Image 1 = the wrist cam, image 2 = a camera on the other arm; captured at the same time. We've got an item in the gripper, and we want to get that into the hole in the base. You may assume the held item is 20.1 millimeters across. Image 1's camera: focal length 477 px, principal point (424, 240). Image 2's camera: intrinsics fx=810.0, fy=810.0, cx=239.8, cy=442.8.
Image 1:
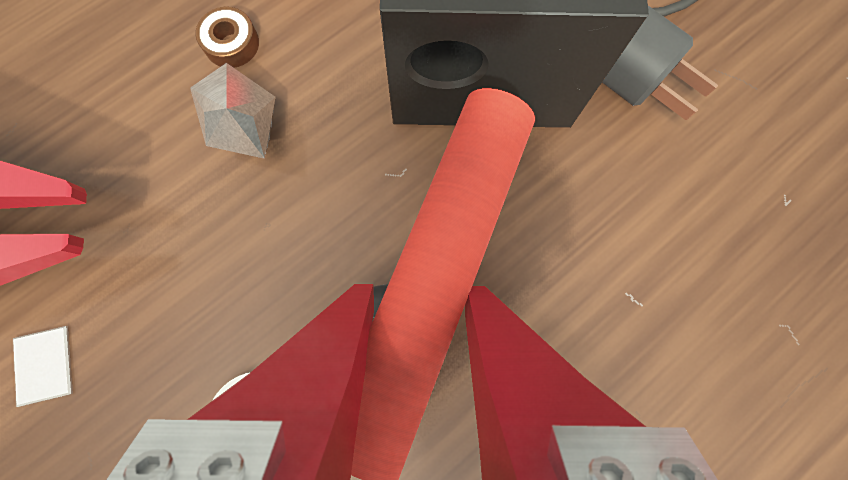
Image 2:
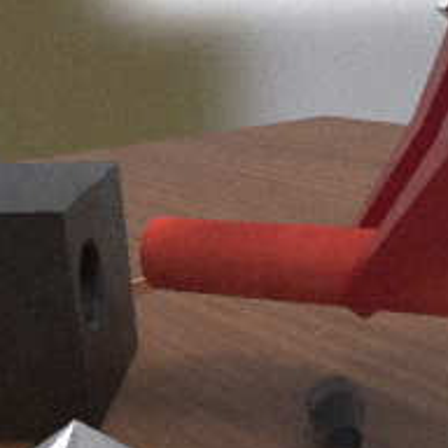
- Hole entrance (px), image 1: (446, 66)
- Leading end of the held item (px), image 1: (500, 111)
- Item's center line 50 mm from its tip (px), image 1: (435, 273)
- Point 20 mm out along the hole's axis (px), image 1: (446, 128)
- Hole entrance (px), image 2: (92, 284)
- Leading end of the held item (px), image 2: (158, 253)
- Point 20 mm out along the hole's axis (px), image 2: (164, 283)
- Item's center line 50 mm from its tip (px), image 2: (324, 266)
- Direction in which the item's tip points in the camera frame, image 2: [-0.90, -0.16, 0.40]
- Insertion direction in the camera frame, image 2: [-1.00, 0.00, 0.08]
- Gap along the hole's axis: 1.6 cm
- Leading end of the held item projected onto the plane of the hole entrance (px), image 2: (102, 254)
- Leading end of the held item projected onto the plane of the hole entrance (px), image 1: (499, 60)

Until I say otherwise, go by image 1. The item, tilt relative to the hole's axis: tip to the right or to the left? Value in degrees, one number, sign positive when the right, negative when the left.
21

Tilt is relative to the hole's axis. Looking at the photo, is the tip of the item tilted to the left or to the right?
To the right.

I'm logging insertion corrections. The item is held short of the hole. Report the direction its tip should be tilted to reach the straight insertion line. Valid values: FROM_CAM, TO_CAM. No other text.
TO_CAM

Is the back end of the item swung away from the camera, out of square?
No

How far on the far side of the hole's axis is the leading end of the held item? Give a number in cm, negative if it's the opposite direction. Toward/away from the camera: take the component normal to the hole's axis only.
-0.2
